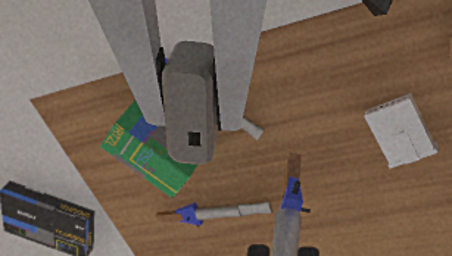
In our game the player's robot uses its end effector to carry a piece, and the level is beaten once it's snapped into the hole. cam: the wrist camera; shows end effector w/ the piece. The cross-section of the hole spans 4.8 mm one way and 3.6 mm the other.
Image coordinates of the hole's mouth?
[194, 139]

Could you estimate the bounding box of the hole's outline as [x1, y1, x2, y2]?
[187, 131, 200, 146]

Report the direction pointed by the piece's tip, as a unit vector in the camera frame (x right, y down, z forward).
[0.06, -0.67, 0.74]

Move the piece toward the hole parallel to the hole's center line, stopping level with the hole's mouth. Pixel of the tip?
[295, 137]

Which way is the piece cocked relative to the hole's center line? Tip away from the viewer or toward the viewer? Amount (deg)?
0.1° away

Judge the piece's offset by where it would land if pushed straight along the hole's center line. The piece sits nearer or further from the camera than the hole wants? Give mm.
Nearer, 8 mm.

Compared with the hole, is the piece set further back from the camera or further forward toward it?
Further forward

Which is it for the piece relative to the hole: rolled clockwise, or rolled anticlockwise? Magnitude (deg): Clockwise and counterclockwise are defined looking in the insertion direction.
9.6° clockwise

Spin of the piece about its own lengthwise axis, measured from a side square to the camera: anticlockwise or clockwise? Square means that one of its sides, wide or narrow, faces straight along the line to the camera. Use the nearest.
Clockwise
